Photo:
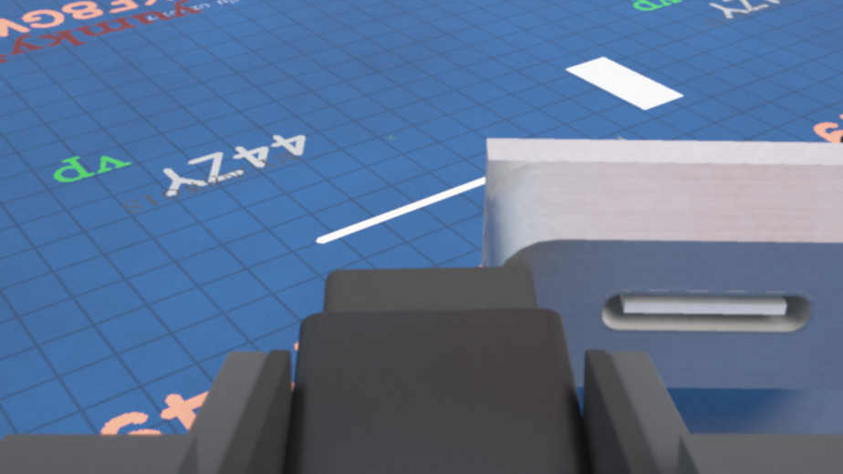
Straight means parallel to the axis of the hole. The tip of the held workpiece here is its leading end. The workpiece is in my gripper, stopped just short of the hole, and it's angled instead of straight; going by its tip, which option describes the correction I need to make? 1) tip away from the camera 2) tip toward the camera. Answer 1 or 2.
1

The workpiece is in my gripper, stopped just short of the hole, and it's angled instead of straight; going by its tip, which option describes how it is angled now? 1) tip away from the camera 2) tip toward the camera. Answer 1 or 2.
2

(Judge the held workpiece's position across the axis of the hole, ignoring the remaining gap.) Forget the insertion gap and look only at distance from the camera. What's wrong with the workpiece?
Too close to the camera.

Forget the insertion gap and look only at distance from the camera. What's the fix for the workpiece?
Move it away from the camera.

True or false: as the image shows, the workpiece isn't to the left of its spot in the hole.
False

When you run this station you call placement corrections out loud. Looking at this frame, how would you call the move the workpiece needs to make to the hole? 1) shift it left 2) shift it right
2
